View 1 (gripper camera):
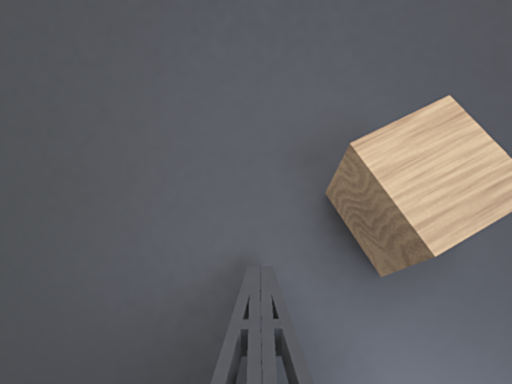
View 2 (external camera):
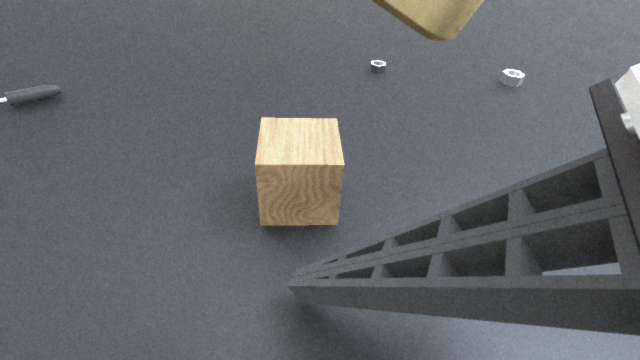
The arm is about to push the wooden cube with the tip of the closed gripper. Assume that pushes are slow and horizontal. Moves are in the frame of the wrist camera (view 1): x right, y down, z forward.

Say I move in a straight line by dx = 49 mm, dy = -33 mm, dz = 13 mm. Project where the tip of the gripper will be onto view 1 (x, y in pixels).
(389, 181)

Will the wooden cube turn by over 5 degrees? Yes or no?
Yes

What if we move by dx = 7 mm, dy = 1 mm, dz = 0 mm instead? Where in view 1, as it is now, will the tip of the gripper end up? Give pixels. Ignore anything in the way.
(281, 279)

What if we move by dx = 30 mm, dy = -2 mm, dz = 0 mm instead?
(348, 271)

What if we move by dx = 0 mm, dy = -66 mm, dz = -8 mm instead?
(260, 72)
